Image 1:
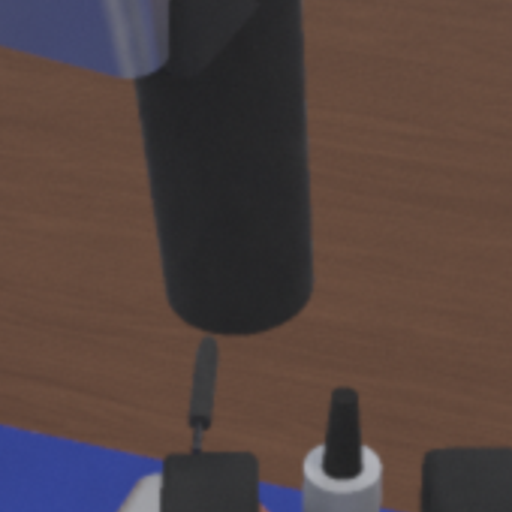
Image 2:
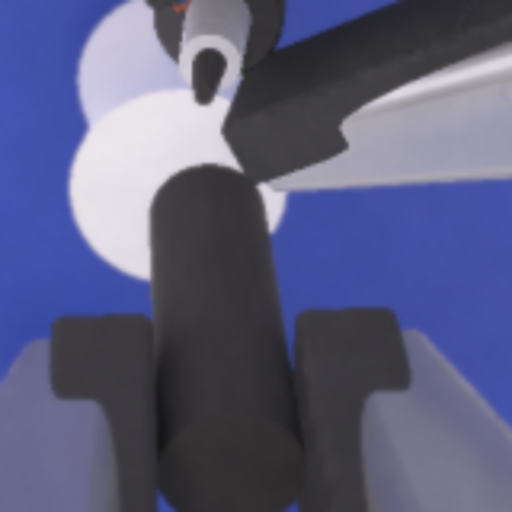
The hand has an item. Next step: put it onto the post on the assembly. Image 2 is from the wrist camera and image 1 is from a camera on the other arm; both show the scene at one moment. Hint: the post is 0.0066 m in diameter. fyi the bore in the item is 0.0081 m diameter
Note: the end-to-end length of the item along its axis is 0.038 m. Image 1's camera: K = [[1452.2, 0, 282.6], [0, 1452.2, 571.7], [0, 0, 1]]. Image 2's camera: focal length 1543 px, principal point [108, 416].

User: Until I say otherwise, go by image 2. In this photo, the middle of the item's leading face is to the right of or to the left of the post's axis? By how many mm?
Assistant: Right, 2.2 mm
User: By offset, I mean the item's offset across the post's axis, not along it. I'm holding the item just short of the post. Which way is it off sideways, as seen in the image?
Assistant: Right.
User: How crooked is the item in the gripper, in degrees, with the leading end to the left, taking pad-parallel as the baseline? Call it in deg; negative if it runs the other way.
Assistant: 0
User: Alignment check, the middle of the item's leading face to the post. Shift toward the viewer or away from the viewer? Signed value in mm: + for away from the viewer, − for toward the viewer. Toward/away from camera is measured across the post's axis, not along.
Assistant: -7.8
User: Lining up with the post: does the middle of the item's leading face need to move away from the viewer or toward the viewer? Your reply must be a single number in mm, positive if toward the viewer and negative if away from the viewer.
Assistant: +7.8
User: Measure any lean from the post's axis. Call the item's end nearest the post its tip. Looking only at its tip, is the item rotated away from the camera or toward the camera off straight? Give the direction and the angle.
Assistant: Away from the camera, 2°
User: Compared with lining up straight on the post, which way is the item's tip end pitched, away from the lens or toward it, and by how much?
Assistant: Away from the lens, 2°
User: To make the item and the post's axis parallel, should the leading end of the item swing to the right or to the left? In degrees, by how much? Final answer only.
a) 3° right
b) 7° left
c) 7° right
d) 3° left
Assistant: c
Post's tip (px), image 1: [344, 395]
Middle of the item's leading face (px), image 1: [240, 287]
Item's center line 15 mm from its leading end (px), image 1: [222, 108]
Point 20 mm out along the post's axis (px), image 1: [352, 152]
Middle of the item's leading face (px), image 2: [207, 214]
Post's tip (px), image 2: [203, 96]
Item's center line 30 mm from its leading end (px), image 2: [225, 406]
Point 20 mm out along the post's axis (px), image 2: [183, 202]
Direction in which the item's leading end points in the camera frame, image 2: [0.01, -0.59, 0.81]
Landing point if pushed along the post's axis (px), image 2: [213, 175]
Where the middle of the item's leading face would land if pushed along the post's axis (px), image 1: [242, 371]
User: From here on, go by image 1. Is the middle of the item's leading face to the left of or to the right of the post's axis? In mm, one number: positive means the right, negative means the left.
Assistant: -7.6
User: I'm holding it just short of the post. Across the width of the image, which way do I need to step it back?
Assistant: To the right.
